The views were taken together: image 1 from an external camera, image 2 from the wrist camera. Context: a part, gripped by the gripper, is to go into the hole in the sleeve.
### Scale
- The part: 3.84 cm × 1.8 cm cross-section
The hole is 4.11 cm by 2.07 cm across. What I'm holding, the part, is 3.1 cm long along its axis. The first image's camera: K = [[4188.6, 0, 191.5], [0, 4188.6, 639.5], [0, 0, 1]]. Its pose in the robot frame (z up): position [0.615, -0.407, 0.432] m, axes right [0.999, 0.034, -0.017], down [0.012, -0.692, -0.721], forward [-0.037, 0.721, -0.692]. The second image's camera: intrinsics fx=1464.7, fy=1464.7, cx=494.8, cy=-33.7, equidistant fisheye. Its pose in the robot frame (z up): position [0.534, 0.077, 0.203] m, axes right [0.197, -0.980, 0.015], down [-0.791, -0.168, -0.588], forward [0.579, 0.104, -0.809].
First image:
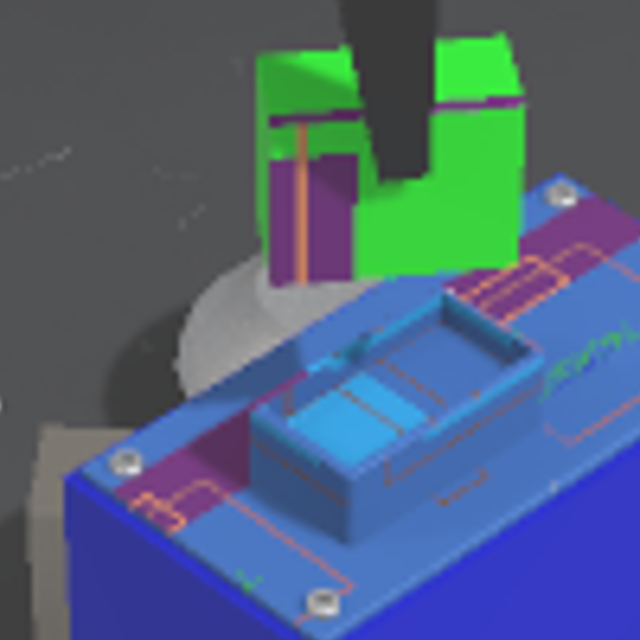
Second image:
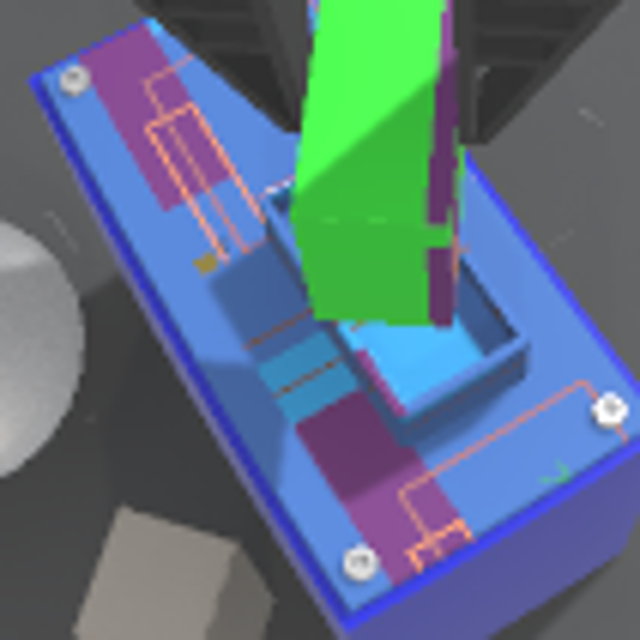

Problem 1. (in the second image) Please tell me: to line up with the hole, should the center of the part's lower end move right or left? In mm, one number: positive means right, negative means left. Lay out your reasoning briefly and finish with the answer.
Bottom at (396, 194), hole at (389, 266)
Gap along the axis ≈ 30.3 mm
Pushed straight in, it lands at (404, 283)
Its miss has a component of 12.9 px right
Scale that way ≈ 6.48 px/mm
Offset = 12.9 / 6.48 = 2.0 mm
=> -2.0
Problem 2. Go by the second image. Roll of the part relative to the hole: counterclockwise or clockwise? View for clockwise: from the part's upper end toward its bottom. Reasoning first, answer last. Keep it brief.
Across its bottom, its midline runs from (330, 190) to (462, 197)
Matched to the hole, that would run from (339, 225) to (451, 162)
So it's rolled about 36° clockwise
=> Clockwise
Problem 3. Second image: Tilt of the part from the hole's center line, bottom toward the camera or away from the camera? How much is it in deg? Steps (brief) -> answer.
If it were straight, the part would be seen about 27° from end-on
It's seen about 27° from end-on
Its upper end leans 27 - 27 = 0°
=> 0°
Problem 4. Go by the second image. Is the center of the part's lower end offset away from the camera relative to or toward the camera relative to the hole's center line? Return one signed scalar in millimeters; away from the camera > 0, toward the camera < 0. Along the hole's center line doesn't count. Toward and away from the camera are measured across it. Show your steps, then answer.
The second image: bottom at (396, 194), hole at (389, 266)
The first image: bottom at (386, 241), hole at (398, 378)
Let g be the gap along the axis, d the offset away from the second image's camera, and s the offset to the right in the second image
s ≈ 2.0 mm
In the second image it looks 9.7 mm out along the axis: 0.41 g + 0.91 d - 0.01 s = 9.7
In the first image it looks 21.2 mm out along the axis: 0.76 g + 0.22 d - 0.61 s = 21.2
Solving: g = 30.4 mm, d = -3.0 mm
=> -3.0
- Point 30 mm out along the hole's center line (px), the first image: (401, 231)
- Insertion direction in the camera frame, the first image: [0.02, 0.72, 0.69]
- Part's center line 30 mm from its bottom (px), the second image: (385, 78)
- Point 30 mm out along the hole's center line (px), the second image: (379, 176)
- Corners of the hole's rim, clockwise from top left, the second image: (267, 197), (378, 137), (519, 336), (402, 405)
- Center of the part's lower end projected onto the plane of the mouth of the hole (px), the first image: (383, 389)
